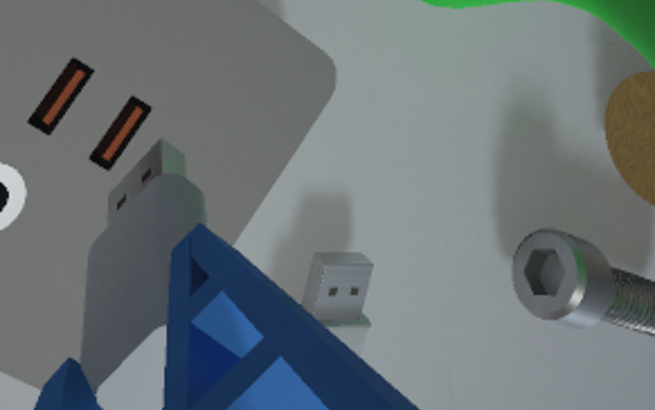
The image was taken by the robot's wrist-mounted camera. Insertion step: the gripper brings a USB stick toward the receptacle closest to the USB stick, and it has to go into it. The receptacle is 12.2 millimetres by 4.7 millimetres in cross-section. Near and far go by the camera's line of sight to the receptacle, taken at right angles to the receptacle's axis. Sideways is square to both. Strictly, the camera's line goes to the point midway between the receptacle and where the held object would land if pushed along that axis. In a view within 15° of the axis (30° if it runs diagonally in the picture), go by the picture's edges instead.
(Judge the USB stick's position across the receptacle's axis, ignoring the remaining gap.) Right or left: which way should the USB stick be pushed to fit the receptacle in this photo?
It should be pushed to the right.
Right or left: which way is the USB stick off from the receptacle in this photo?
It's off to the left.
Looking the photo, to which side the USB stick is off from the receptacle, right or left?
Left
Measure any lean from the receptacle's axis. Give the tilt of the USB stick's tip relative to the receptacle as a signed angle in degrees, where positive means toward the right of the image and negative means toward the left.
+21°
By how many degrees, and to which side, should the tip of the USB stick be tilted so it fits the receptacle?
21° to the left
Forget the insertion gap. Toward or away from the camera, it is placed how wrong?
Too much toward the camera
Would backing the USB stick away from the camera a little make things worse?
No
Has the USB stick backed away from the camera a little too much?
No
